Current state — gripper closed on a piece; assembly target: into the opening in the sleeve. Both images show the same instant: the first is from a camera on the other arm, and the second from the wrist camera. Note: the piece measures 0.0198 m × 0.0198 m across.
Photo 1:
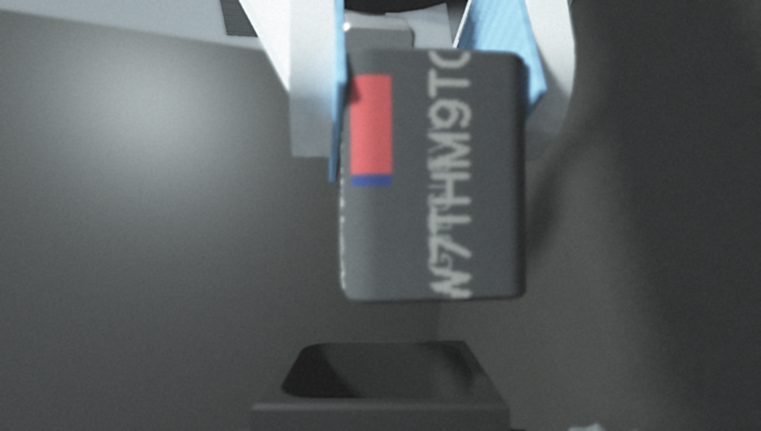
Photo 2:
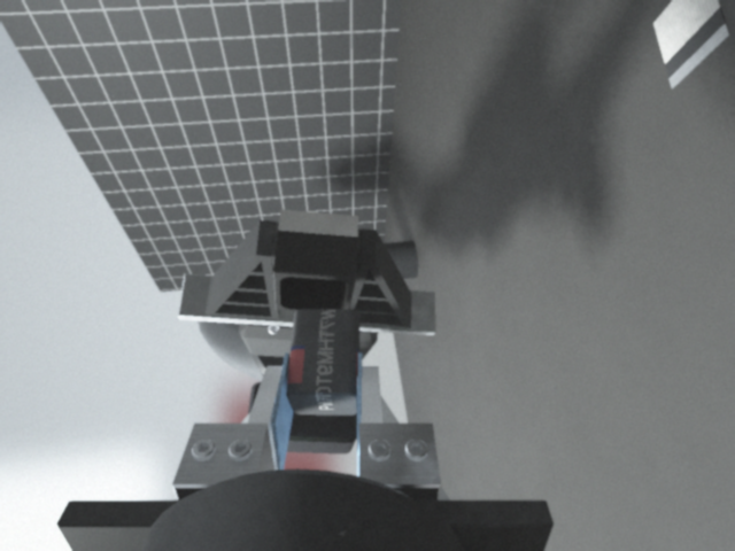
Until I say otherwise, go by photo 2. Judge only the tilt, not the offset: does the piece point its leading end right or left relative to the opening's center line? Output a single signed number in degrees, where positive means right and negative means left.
1

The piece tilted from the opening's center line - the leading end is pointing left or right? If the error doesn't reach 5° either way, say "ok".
ok

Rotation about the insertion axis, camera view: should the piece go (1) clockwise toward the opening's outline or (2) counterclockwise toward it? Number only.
1

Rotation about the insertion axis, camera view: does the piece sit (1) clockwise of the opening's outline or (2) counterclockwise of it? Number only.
2

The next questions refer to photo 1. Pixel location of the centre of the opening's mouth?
(380, 365)

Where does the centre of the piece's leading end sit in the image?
(423, 288)

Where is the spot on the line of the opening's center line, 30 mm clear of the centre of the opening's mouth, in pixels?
(380, 120)

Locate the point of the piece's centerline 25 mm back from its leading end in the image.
(421, 83)

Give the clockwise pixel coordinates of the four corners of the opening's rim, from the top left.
(305, 342), (455, 342), (487, 398), (273, 398)

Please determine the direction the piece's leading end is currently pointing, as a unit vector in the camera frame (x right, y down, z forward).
[0.01, 1.00, 0.01]

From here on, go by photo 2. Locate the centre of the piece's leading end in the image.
(328, 322)

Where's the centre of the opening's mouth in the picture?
(313, 295)

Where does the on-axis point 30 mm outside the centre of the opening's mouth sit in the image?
(307, 385)

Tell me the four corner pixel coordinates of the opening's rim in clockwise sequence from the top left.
(279, 275), (350, 281), (343, 312), (280, 308)

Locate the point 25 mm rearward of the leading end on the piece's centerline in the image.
(323, 400)

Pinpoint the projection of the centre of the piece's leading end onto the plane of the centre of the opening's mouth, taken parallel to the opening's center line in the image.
(329, 296)

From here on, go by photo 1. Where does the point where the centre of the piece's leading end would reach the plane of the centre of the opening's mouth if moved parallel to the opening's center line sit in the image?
(423, 365)
